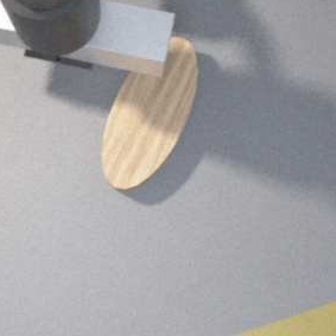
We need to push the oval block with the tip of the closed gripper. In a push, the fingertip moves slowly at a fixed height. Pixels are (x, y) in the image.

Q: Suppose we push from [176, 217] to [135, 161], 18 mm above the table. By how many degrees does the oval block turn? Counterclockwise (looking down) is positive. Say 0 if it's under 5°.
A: -15
